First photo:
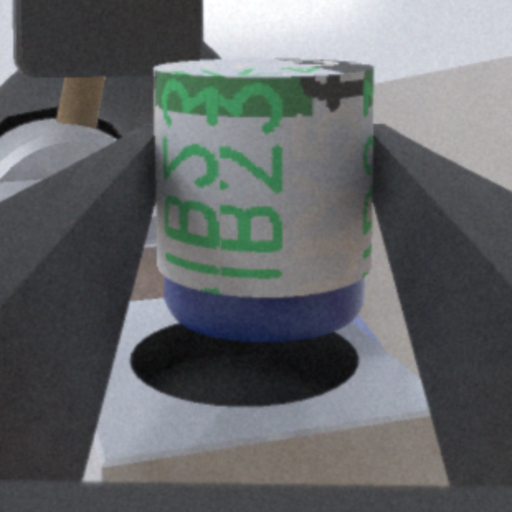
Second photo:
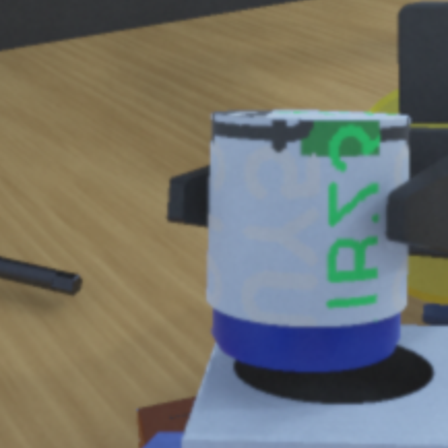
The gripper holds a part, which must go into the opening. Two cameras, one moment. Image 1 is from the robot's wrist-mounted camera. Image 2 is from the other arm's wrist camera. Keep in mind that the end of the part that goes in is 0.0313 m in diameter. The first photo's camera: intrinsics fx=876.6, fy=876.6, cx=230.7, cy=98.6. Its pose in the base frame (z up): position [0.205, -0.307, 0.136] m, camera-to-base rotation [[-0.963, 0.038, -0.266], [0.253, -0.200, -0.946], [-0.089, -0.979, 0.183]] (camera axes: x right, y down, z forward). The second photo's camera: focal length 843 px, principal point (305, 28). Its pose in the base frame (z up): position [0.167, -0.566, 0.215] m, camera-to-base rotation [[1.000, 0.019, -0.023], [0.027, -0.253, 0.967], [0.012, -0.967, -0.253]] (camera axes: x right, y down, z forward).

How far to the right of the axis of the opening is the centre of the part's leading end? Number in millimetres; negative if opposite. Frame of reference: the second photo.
-5
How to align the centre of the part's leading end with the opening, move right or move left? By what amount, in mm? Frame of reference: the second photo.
Right, 5 mm
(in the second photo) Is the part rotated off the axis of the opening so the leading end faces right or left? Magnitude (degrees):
0°
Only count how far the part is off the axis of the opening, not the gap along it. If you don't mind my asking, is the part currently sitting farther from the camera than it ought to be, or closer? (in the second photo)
closer
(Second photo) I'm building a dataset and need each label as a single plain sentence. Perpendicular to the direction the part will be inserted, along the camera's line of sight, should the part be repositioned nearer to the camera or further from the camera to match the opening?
It should be repositioned further from the camera.
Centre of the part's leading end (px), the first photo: (264, 304)
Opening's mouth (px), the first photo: (244, 354)
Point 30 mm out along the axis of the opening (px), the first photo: (242, 159)
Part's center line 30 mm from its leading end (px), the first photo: (263, 116)
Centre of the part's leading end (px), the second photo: (305, 340)
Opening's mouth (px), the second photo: (333, 365)
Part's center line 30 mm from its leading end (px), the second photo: (309, 159)
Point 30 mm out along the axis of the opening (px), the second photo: (336, 190)
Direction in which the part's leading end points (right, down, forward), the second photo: [-0.02, 1.00, -0.06]
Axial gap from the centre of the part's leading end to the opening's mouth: 6 mm
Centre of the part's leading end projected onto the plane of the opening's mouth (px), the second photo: (305, 375)
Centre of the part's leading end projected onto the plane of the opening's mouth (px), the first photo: (264, 339)
